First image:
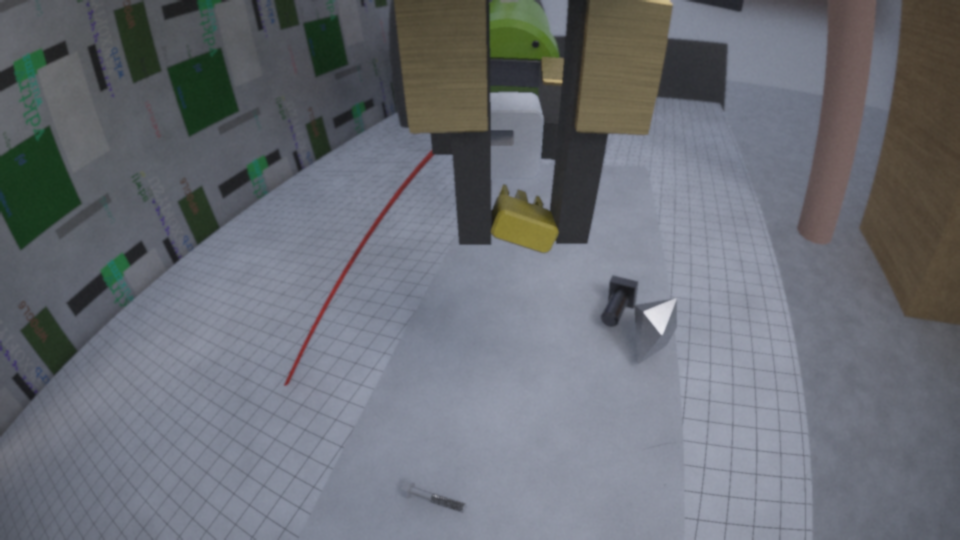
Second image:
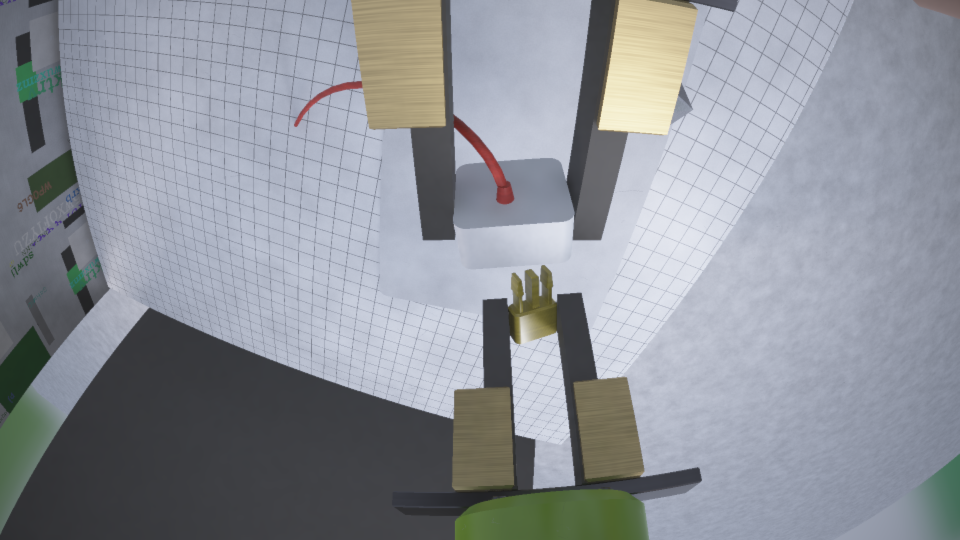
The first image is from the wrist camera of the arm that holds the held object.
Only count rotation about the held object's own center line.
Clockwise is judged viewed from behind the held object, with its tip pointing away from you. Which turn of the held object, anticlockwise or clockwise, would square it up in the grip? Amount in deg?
Anticlockwise, 20 degrees
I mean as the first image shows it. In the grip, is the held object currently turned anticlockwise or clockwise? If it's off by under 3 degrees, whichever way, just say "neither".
Clockwise
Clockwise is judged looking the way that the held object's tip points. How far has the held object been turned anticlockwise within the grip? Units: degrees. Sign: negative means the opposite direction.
-20
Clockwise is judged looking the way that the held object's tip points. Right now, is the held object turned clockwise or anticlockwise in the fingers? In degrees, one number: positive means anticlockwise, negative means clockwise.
-20
